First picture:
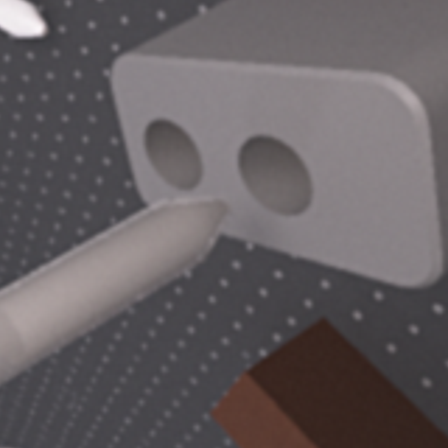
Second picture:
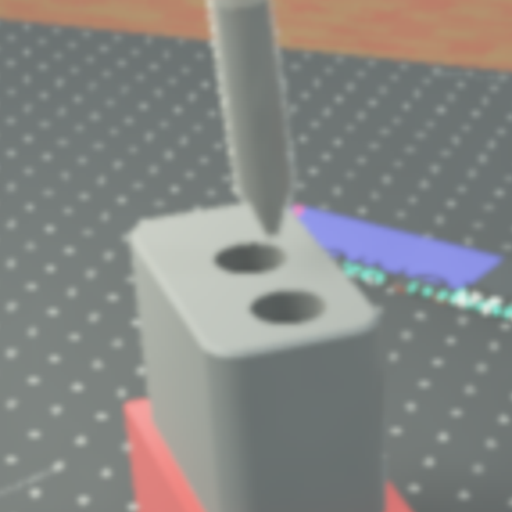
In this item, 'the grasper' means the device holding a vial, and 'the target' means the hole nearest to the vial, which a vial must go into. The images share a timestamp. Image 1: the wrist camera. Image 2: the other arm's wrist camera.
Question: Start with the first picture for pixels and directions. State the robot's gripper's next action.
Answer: Swing the vial's back end 4° to the far side, pivoting on its tip. Move the vial 5.0 mm to the near side. Then guide it straight in.
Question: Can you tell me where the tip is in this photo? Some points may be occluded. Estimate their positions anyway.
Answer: (226, 204)
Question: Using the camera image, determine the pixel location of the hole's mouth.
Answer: (274, 176)
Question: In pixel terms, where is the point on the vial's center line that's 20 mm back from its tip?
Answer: (116, 268)
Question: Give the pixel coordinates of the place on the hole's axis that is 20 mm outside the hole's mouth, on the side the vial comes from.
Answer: (160, 245)
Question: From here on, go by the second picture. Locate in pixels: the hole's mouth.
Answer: (250, 258)
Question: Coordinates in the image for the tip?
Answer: (272, 237)
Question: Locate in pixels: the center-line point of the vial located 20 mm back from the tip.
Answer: (256, 117)
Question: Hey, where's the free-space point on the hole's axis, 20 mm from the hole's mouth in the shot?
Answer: (241, 141)
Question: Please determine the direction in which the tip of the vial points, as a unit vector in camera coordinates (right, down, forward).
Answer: [0.04, 0.85, 0.53]
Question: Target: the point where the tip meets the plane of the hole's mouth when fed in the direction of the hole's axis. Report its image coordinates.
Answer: (274, 265)
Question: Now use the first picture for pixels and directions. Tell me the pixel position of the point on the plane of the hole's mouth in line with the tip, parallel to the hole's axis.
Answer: (252, 188)
